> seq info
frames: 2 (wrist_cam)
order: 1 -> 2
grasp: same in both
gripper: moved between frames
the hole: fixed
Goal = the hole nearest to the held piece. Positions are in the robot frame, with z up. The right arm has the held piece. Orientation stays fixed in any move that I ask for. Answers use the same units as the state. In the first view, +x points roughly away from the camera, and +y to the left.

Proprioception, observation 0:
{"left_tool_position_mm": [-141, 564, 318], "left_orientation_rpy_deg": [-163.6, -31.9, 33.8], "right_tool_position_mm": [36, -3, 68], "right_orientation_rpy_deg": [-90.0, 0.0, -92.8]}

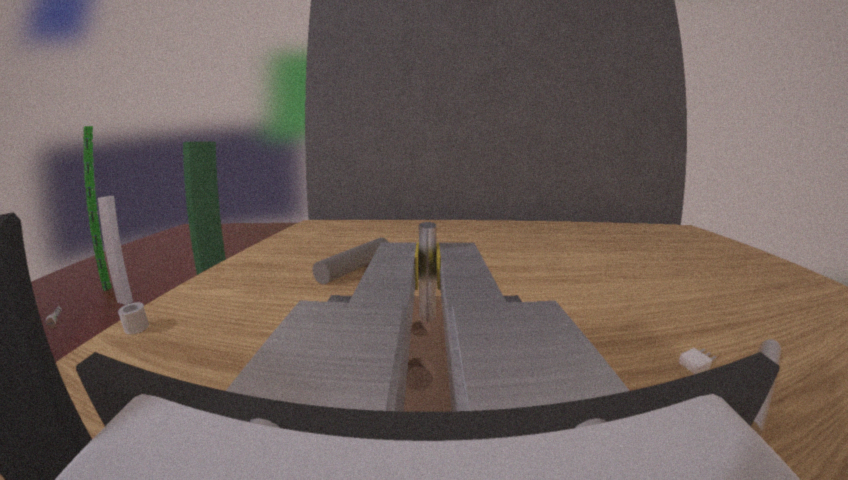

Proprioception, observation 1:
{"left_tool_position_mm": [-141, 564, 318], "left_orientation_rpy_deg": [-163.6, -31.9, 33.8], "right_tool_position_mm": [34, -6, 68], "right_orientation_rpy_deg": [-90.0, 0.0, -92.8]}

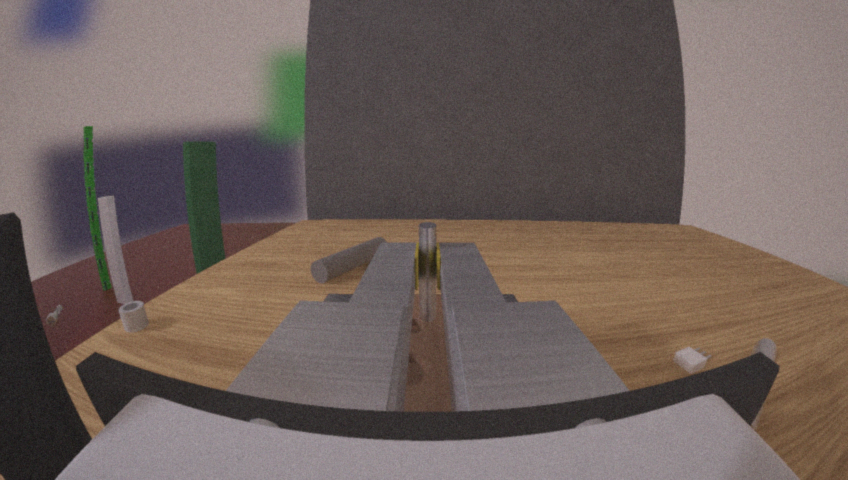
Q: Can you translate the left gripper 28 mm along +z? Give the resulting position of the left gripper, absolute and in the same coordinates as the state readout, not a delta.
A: [-141, 564, 346]
